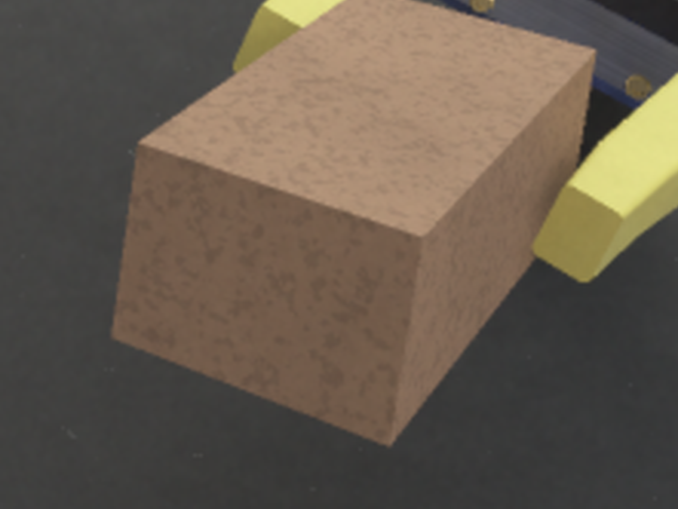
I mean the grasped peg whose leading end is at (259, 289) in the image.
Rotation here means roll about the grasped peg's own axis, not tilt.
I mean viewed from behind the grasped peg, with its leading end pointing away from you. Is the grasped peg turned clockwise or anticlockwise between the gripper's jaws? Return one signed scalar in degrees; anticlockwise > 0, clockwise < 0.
-16
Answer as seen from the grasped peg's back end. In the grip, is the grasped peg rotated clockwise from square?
Yes
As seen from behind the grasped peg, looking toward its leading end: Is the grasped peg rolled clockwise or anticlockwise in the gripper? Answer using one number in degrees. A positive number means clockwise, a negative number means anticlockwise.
16
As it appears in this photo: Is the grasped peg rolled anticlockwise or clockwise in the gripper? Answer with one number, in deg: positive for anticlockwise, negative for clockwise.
16
